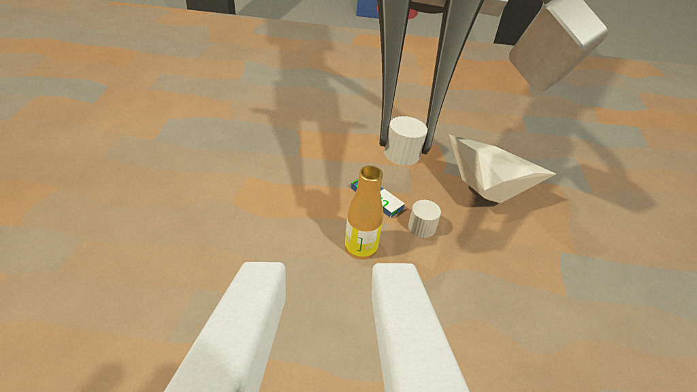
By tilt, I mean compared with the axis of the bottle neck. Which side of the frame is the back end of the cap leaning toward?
Right
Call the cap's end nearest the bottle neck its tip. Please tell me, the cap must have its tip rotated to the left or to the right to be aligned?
To the right.
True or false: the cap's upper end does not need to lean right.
true
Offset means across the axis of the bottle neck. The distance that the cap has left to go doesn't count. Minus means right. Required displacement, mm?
18.4 mm
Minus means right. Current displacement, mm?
-18.4 mm
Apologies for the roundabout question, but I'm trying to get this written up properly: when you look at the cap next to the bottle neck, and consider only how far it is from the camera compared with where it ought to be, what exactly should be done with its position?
Move it farther from the camera
